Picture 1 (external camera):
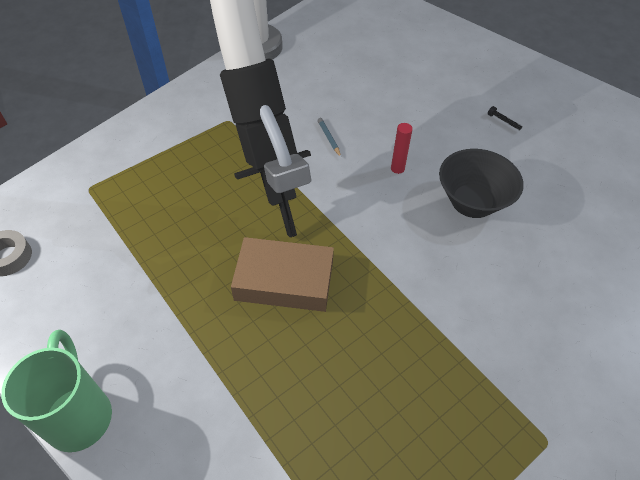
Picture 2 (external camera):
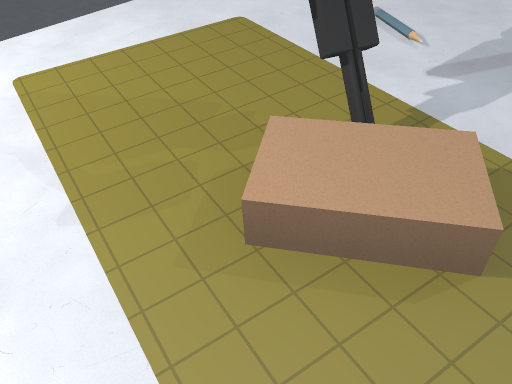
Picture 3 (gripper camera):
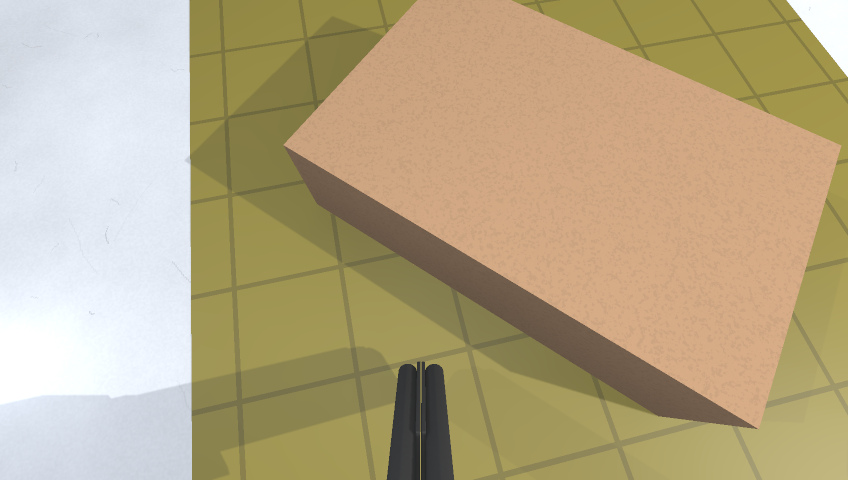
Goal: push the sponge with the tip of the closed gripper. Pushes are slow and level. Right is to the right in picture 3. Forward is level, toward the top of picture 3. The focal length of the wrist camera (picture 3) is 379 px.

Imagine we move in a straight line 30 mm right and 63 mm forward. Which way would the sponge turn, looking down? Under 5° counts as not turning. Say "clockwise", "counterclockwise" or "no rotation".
clockwise
